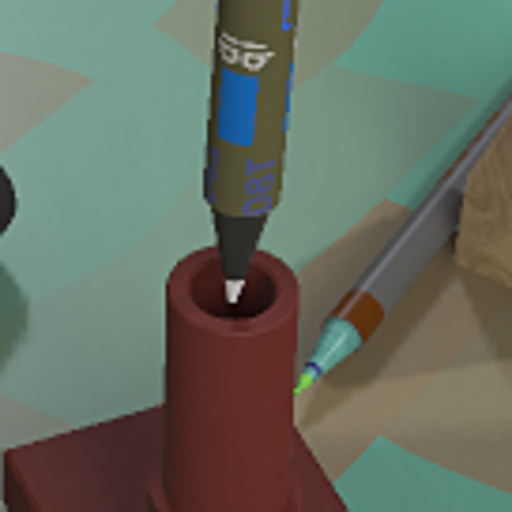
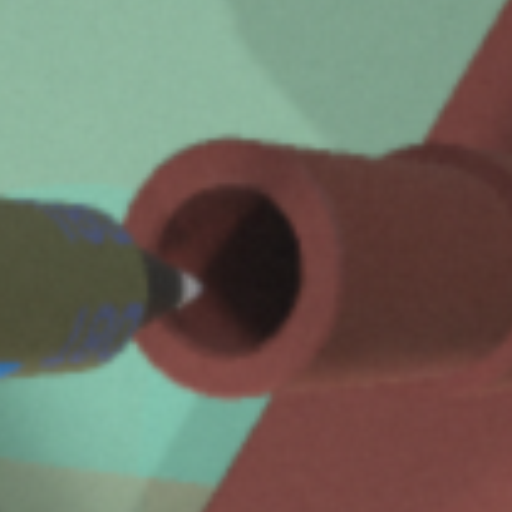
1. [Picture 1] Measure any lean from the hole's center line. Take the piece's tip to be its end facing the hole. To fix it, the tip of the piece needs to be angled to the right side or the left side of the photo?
It needs to be angled to the right side.
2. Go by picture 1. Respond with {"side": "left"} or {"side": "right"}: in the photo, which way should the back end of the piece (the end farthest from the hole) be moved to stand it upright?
{"side": "left"}
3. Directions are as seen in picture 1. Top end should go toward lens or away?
toward
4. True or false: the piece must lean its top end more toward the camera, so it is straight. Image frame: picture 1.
True
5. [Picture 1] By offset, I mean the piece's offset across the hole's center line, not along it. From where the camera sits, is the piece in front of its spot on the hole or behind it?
in front
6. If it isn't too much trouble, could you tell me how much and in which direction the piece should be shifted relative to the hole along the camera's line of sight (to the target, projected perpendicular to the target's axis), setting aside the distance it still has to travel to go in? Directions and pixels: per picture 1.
2.9 mm away from the camera
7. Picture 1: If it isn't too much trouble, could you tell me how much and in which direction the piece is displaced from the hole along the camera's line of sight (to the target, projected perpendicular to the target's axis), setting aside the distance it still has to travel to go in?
2.9 mm toward the camera
